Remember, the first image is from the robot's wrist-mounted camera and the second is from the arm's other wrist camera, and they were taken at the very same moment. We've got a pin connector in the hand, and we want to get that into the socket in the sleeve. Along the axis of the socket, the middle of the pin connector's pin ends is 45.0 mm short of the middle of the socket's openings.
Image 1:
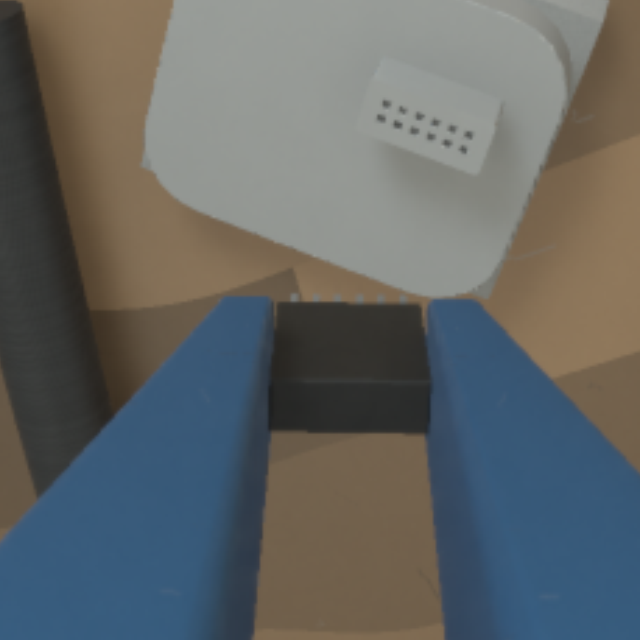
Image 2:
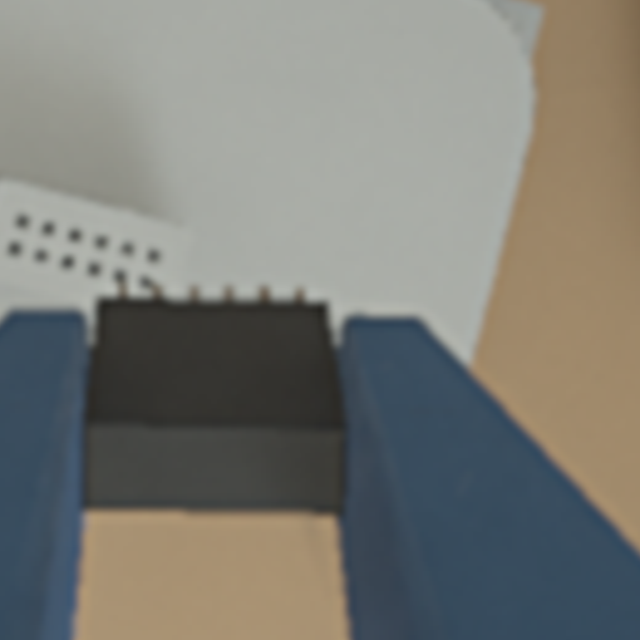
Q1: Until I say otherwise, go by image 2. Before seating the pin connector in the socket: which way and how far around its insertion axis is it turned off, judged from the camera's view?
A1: counterclockwise 16°
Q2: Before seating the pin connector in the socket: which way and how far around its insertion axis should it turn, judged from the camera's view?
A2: clockwise 16°
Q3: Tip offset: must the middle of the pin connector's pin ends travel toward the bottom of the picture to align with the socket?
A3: Yes
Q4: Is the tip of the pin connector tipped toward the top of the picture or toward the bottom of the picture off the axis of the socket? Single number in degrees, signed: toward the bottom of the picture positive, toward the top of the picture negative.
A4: -14
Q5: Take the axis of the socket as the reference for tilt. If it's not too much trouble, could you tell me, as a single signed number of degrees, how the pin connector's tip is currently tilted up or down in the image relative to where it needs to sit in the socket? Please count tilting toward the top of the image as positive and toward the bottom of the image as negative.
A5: +14°
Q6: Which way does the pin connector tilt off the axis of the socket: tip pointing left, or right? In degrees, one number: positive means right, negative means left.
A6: 14
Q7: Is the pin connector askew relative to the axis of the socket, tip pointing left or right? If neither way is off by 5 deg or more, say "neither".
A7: Right
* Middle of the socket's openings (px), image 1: (424, 127)
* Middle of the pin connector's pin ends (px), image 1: (348, 307)
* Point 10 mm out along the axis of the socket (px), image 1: (410, 160)
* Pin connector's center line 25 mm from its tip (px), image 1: (349, 398)
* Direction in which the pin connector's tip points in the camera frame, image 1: [0.02, -0.23, 0.97]
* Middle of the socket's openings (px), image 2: (84, 252)
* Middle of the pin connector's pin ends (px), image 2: (210, 306)
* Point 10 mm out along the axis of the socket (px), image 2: (107, 264)
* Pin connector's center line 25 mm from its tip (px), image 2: (213, 454)
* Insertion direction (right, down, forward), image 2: [-0.23, 0.01, 0.97]
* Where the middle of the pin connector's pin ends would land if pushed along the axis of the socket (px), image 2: (85, 243)
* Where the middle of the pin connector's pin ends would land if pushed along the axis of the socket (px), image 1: (423, 132)
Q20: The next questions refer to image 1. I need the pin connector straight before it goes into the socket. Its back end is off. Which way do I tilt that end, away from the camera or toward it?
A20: Away from the camera.
